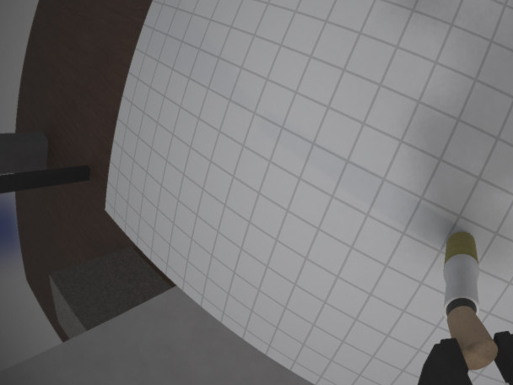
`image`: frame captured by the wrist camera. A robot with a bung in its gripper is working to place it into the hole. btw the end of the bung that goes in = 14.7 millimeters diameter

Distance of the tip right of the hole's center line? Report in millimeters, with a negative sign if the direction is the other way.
-0.2
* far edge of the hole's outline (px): (461, 323)
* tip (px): (460, 317)
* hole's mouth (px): (461, 310)
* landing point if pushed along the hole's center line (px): (461, 303)

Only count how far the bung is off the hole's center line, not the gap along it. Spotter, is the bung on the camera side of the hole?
Yes

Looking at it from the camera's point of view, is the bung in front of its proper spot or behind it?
front

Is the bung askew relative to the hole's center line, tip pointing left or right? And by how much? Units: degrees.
15 deg left

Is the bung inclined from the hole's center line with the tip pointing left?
yes
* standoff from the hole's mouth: 13.3 mm
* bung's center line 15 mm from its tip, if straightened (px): (460, 336)
